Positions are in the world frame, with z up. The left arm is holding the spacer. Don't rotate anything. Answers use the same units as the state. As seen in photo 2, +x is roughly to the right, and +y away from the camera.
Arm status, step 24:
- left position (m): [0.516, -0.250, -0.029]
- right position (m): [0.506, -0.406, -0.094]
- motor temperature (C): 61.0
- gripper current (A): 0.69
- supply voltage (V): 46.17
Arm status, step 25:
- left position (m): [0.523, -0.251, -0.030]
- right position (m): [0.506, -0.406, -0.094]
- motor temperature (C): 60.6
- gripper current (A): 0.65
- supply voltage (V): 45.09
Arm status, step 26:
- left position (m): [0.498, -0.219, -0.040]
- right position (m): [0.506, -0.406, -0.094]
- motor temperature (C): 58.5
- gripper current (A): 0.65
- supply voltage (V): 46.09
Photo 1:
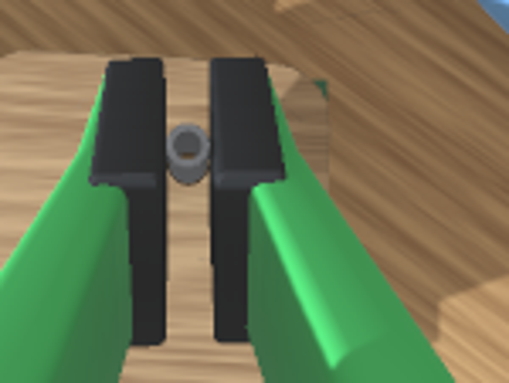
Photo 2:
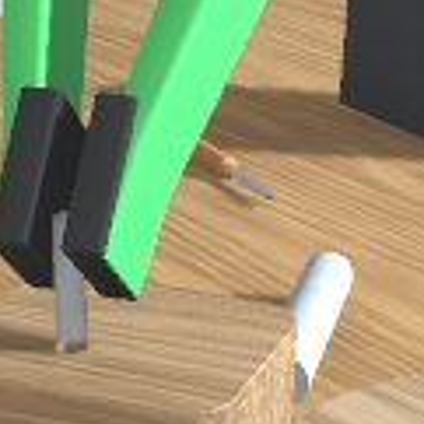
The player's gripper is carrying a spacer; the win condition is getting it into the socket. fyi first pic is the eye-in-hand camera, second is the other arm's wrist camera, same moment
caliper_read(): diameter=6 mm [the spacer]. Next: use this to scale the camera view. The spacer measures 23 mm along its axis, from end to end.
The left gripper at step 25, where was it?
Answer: [0.523, -0.251, -0.030]

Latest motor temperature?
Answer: 58.5 C

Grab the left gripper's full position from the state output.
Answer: [0.498, -0.219, -0.040]
